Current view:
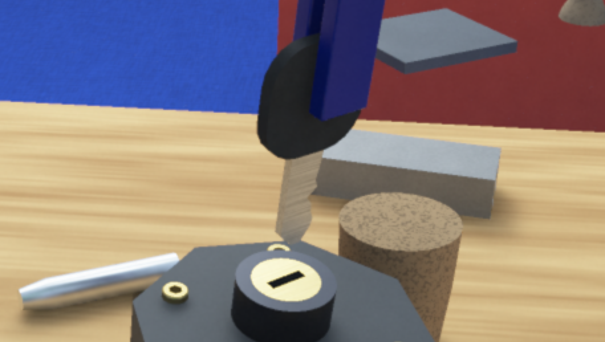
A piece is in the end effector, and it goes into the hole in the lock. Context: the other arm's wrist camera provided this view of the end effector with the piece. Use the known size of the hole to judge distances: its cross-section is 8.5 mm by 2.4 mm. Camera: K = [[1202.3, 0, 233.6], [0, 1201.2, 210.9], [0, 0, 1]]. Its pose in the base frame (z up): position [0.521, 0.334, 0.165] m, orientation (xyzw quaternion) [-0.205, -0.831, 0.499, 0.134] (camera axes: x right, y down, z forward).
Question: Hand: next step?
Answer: It's lined up and straight, so slide it straight in.

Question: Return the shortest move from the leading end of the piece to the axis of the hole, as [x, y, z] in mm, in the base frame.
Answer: [0.0, 0.0, 0.0]

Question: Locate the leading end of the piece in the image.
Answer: (291, 241)

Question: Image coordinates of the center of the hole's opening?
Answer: (286, 279)

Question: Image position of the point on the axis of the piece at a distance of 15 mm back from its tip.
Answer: (301, 175)

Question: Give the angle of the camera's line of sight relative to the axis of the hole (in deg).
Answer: 53.8

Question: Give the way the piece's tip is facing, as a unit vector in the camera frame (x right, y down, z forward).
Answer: [-0.10, 0.83, 0.55]

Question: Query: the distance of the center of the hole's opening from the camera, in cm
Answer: 24.0 cm

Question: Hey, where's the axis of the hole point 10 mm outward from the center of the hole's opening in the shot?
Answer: (292, 238)

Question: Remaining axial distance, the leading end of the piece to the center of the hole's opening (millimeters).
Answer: 9 mm

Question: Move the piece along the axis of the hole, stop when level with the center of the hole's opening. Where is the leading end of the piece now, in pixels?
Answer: (286, 279)

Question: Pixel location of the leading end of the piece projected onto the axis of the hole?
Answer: (291, 241)

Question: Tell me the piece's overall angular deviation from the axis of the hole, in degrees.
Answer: 0.4
